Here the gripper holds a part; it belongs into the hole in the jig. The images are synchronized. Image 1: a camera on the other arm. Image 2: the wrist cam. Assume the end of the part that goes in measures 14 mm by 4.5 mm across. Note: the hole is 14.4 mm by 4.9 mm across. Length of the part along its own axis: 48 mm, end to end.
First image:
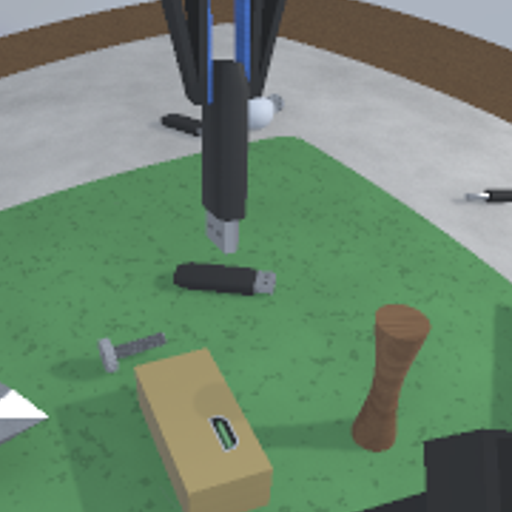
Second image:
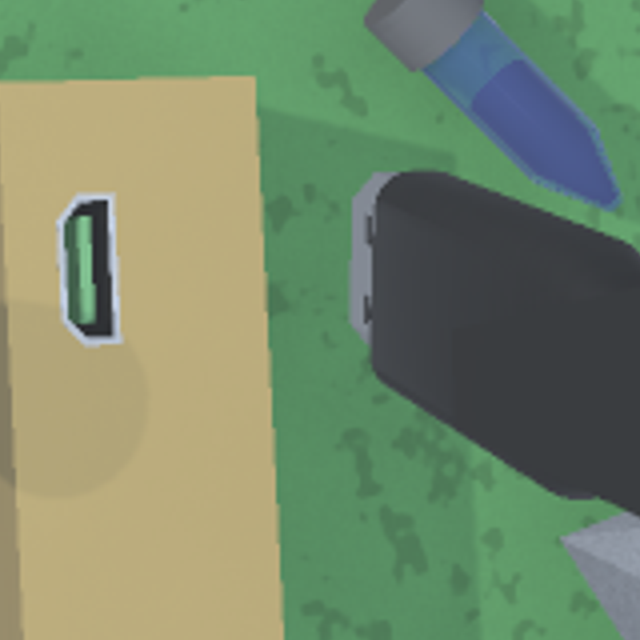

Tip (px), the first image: [222, 244]
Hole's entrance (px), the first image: [224, 432]
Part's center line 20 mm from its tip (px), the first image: [223, 170]
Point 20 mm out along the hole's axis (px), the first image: [225, 390]
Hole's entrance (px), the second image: [88, 269]
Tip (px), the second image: [377, 259]
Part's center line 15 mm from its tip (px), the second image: [444, 294]
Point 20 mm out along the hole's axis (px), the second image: [148, 267]
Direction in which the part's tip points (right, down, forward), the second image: [-0.23, -0.14, 0.96]
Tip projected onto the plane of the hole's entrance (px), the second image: [95, 270]
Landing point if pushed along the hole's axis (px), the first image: [222, 432]
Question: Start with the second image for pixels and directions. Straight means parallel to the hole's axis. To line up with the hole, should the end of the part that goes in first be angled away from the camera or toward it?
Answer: toward
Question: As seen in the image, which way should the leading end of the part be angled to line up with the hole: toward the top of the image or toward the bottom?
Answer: bottom
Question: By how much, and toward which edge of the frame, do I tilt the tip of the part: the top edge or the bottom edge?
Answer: 10° toward the bottom edge
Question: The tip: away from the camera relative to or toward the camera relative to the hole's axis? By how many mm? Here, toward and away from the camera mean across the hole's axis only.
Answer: 0.8 mm away
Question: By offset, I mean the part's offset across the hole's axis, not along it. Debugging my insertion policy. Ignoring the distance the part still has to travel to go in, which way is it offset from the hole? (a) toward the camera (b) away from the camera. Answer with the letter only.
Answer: b
